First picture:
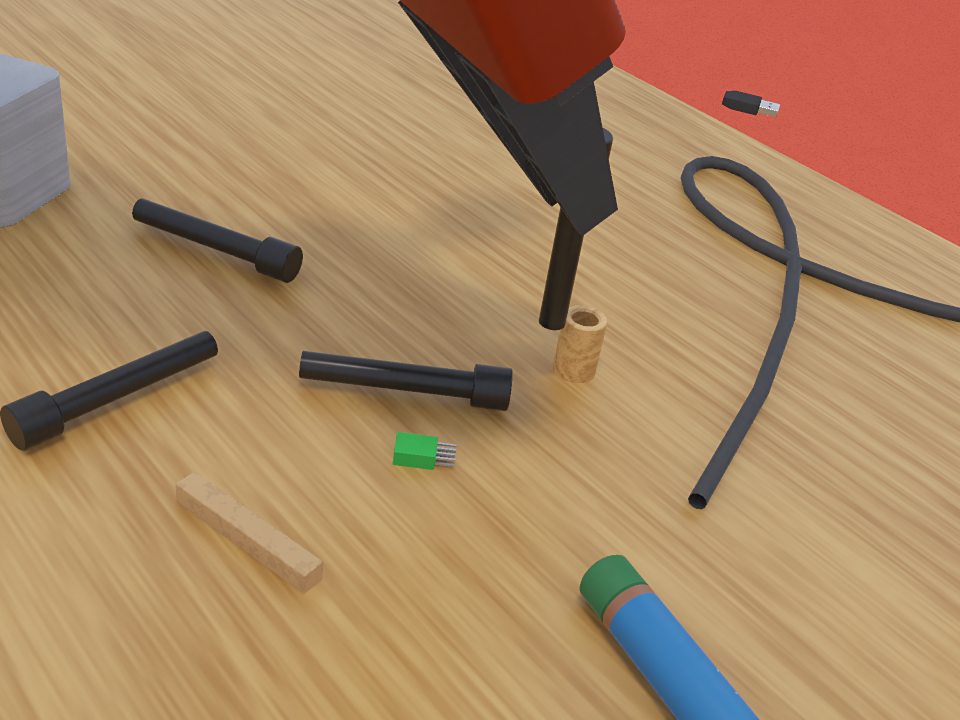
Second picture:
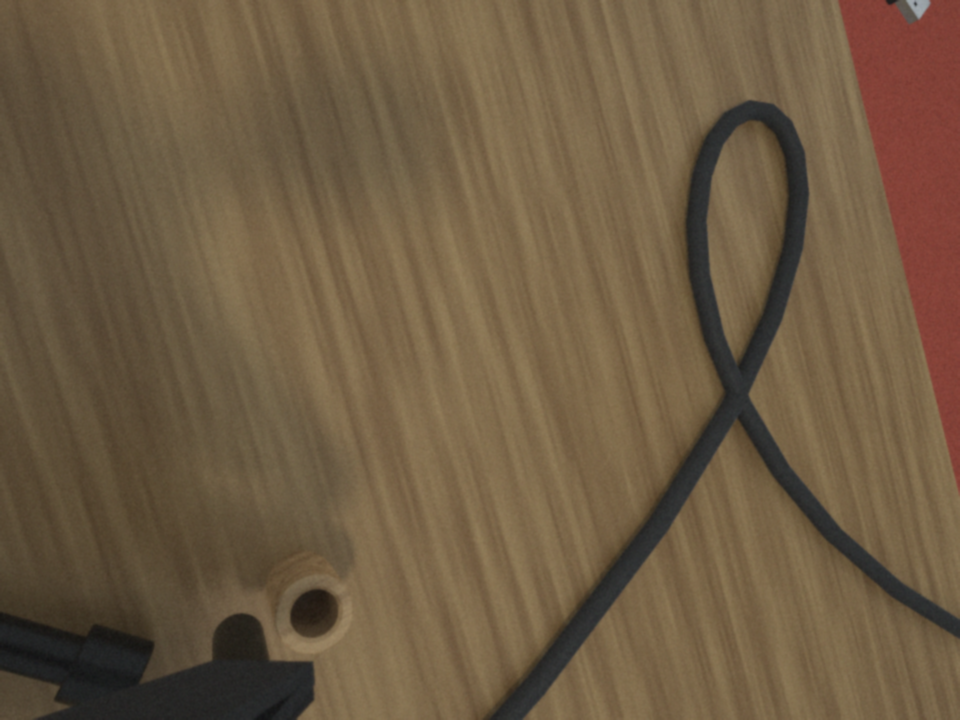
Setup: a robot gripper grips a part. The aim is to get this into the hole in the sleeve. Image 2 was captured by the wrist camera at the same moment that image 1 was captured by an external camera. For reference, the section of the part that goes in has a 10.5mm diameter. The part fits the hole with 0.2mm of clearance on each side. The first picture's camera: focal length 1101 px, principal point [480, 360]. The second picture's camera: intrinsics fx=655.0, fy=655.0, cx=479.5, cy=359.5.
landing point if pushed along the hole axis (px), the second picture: [238, 635]

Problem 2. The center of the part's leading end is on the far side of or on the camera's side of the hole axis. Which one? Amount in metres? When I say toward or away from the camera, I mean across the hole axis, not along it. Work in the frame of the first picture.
0.011 m to the camera's side

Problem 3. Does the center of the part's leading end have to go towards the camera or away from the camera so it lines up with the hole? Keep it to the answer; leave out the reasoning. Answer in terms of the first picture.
away

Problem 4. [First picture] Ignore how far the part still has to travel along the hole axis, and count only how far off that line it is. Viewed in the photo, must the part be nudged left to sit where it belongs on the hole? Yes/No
No
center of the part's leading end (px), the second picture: [238, 638]
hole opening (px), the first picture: [585, 317]
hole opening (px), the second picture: [315, 614]
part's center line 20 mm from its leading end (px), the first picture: [560, 278]
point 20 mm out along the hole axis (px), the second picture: [329, 644]

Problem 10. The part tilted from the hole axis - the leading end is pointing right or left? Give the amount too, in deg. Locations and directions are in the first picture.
0°
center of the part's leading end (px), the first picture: [551, 322]
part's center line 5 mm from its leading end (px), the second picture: [239, 646]
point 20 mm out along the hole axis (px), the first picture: [595, 274]
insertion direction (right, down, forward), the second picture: [-0.38, 0.06, 0.92]
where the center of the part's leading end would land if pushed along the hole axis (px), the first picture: [551, 326]
